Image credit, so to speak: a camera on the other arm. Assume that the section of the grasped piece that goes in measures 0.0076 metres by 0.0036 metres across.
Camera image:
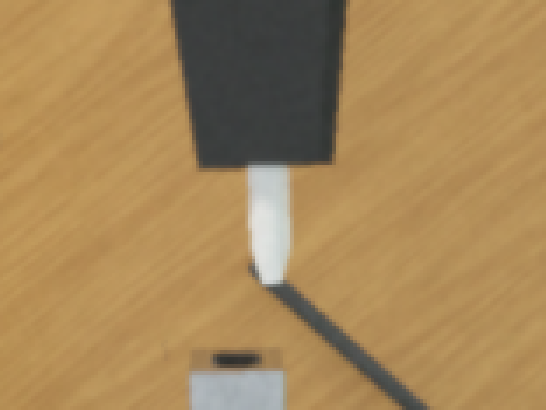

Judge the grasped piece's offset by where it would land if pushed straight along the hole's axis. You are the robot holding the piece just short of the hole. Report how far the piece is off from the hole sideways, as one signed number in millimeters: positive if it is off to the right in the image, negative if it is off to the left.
+4.1 mm
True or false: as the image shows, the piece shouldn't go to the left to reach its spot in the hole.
False
